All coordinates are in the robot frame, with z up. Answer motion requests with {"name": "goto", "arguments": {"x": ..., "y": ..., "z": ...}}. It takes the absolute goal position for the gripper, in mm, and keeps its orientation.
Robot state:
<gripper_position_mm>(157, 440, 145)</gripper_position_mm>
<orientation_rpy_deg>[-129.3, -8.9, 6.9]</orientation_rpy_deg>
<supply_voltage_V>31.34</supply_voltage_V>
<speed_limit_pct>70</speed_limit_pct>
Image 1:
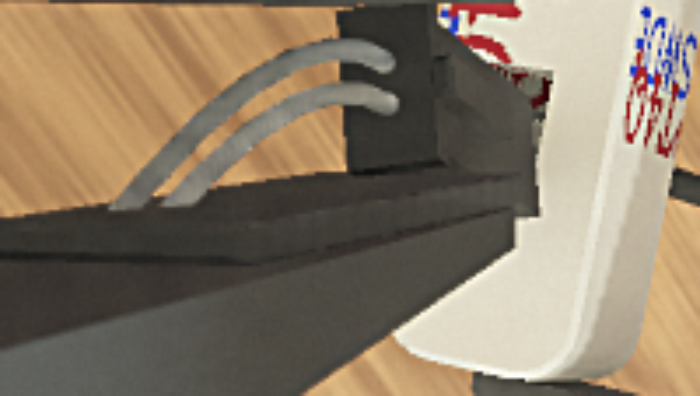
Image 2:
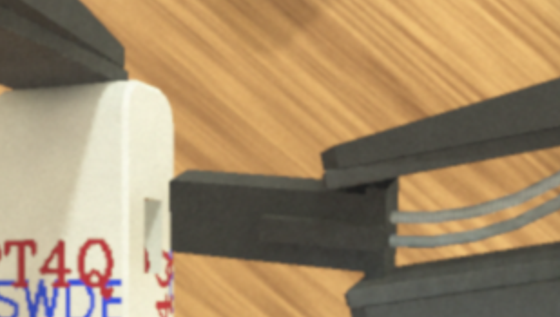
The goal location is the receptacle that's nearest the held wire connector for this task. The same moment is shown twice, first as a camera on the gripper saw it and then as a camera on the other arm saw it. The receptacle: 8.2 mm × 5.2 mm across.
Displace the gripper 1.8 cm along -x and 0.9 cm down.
{"name": "goto", "arguments": {"x": 139, "y": 440, "z": 136}}
